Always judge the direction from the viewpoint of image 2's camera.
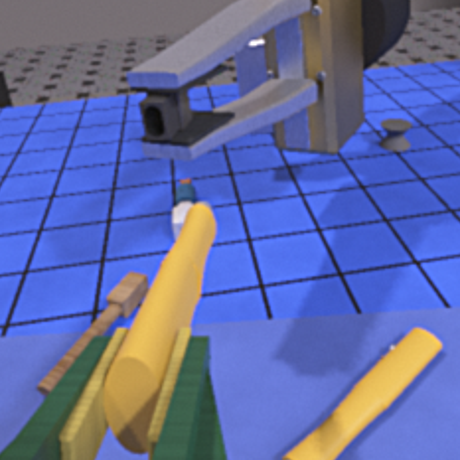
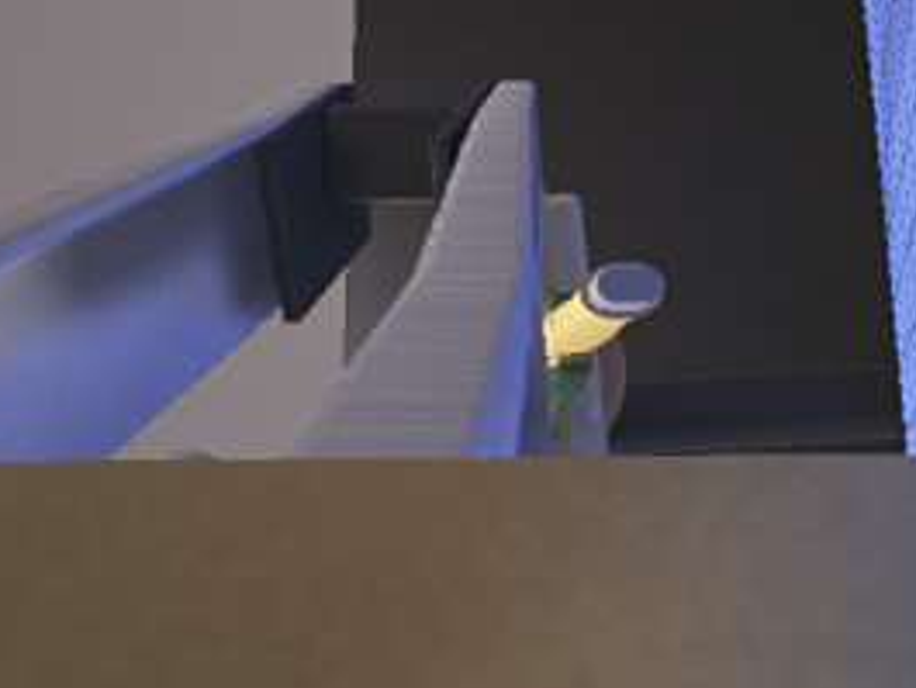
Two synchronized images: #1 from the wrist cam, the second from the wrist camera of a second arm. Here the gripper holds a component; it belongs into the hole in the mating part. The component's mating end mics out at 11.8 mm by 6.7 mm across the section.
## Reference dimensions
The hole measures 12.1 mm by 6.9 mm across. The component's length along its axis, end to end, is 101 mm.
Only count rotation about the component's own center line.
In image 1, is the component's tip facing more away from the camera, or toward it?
away

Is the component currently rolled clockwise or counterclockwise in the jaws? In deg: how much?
clockwise, 6°

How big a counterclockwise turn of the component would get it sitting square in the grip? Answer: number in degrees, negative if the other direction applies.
6
